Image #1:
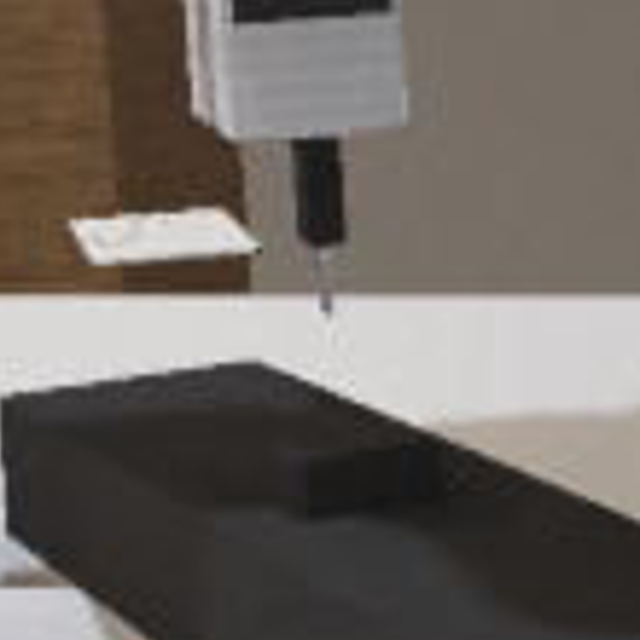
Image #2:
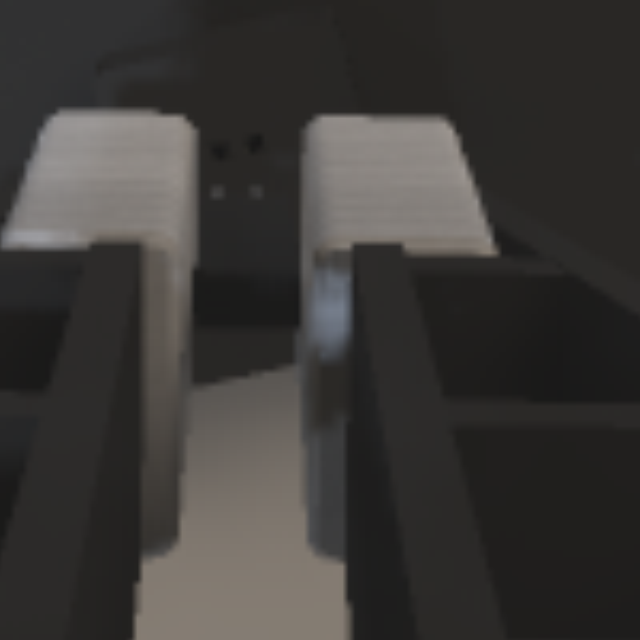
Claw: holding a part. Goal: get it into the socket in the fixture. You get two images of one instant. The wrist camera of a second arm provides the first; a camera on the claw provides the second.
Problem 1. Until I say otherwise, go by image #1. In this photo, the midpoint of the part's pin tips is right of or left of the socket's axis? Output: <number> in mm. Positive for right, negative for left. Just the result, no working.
0.1
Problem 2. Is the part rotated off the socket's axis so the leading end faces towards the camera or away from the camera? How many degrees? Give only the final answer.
1 deg towards
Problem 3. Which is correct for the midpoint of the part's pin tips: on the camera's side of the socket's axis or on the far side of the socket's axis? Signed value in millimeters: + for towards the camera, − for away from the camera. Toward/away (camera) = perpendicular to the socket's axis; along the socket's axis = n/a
0.1
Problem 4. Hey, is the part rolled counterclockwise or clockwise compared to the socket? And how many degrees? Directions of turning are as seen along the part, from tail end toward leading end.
Can't tell exactly from this view: somewhere between 22 deg clockwise and 11 deg counterclockwise. I'd look again from closer, or from another side.
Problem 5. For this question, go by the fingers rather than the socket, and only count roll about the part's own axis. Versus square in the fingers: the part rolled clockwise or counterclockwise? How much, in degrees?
Hard to tell from this view: probably between 26 deg clockwise and 8 deg counterclockwise. I'd look again from closer, or from another side.
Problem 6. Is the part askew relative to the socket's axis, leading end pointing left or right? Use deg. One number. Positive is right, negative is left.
0
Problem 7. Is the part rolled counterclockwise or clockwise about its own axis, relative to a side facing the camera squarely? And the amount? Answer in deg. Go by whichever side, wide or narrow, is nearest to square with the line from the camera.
Unclear from this view: somewhere between 28 deg clockwise and 51 deg counterclockwise. I'd look again from closer, or from another side.
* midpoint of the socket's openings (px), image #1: (332,431)
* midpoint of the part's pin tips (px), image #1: (326,313)
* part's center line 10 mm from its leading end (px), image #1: (320,209)
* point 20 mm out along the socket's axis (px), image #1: (321,227)
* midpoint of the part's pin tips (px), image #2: (237,193)
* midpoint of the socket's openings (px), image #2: (237,148)
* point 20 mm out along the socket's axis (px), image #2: (239,228)
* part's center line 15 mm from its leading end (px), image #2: (243,260)
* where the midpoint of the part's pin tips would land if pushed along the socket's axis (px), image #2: (236,149)
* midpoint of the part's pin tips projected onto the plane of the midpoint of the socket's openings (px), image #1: (332,431)
